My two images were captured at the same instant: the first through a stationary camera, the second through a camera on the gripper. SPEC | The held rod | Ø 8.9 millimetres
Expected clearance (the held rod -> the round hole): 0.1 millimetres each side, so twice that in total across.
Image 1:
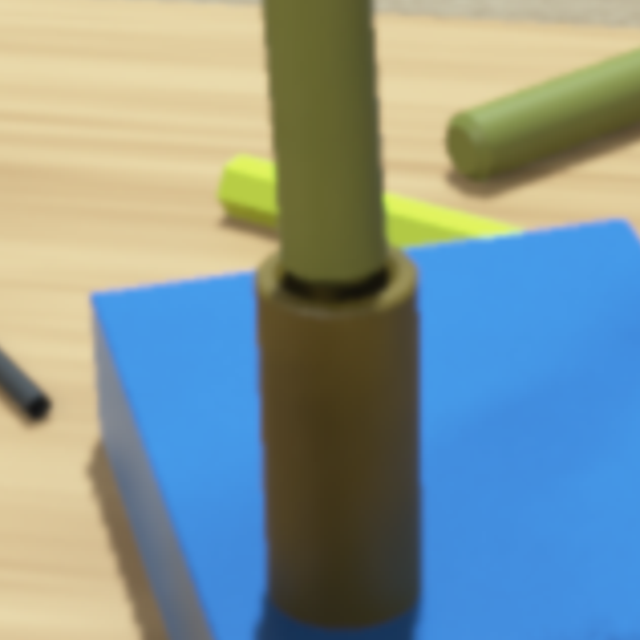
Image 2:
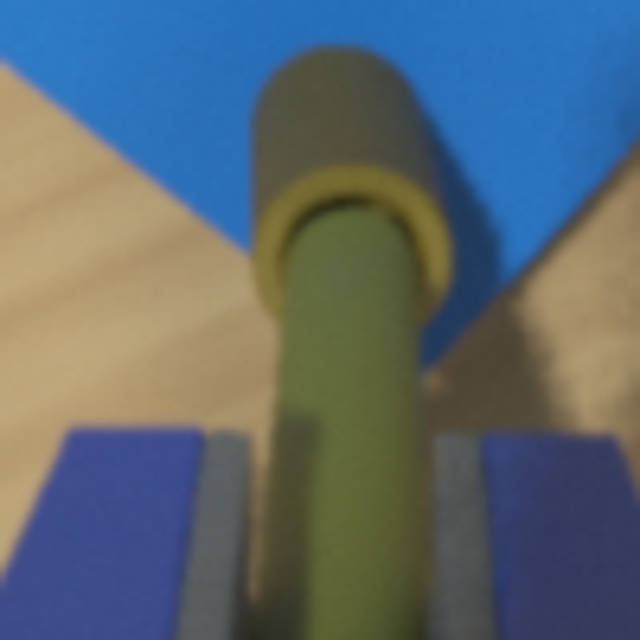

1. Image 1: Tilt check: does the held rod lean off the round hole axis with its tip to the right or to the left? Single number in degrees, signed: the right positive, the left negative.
2.1
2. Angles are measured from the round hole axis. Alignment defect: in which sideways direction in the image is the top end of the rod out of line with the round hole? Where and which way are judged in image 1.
Left
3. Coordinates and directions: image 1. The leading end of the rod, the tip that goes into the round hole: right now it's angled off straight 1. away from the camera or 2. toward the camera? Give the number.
2
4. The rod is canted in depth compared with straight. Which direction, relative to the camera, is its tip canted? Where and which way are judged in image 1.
Toward the camera
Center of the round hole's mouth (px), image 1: (336, 271)
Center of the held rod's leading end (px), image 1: (335, 268)
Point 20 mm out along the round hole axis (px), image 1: (330, 50)
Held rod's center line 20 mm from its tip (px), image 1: (320, 44)
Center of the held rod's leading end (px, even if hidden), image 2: (351, 265)
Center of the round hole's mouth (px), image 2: (352, 263)
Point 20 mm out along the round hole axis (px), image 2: (364, 374)
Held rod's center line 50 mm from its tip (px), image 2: (341, 594)
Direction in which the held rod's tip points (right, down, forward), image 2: [-0.02, -0.27, 0.96]
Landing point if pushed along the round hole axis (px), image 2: (351, 264)
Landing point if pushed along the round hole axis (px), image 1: (335, 272)
